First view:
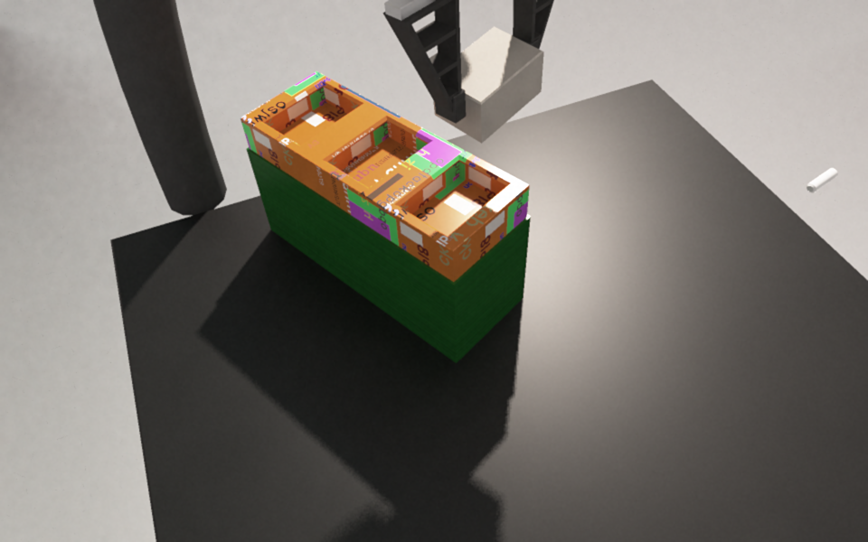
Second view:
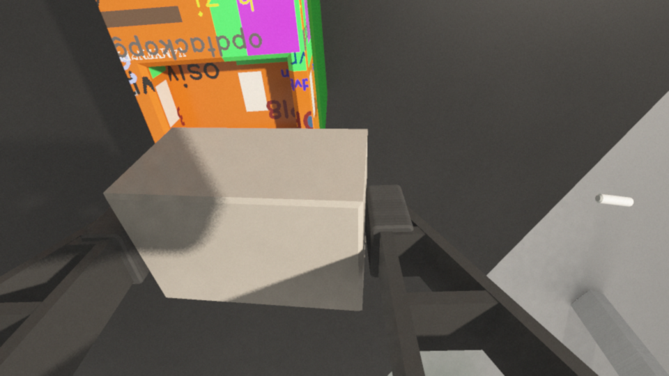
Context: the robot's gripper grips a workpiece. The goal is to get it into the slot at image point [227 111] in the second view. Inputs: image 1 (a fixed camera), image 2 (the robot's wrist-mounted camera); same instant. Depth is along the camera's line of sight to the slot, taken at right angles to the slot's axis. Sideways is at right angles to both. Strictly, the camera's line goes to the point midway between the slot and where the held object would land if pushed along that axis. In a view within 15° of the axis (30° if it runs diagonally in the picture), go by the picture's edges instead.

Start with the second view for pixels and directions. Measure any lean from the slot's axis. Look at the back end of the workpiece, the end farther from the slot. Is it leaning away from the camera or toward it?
Away
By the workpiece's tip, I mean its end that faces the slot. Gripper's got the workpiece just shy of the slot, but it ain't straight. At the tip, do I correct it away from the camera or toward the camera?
Away
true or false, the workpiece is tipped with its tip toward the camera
true
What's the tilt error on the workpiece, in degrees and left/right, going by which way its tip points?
3° right
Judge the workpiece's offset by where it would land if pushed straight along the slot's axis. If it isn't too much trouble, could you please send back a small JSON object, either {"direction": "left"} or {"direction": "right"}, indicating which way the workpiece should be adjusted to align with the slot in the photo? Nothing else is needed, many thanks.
{"direction": "left"}
